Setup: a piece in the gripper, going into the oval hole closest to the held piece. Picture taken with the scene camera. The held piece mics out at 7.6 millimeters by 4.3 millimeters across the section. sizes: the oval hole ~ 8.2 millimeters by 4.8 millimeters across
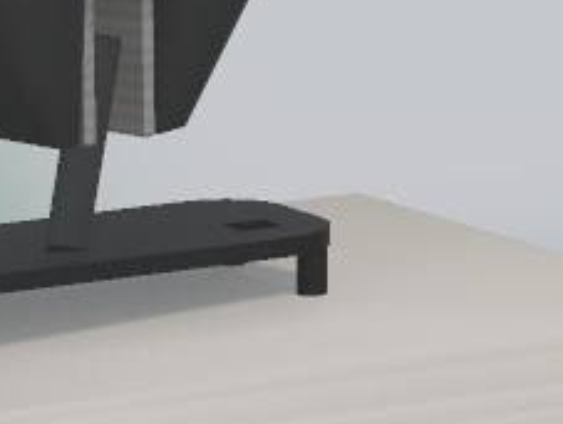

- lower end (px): [66, 247]
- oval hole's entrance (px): [65, 248]
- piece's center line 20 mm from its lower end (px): [86, 124]
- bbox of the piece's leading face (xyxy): [44, 244, 87, 250]
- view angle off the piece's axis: 84 degrees
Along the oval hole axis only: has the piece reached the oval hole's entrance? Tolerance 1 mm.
yes
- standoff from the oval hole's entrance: 1 mm
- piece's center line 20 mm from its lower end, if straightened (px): [63, 125]
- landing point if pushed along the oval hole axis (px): [66, 252]
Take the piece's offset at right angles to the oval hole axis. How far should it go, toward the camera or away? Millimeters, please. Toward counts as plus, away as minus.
-4 mm
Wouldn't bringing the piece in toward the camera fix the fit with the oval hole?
No
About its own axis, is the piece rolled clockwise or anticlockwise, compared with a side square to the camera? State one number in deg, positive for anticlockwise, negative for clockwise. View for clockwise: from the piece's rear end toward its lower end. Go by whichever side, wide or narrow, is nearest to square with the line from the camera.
25
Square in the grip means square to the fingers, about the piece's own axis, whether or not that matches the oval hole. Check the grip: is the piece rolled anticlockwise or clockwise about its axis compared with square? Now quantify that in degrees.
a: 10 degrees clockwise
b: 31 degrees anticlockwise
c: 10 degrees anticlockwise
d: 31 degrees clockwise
a
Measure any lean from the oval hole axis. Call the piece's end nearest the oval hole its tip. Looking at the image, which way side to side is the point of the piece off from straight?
Left
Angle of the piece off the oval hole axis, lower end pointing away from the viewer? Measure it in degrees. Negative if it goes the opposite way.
-4
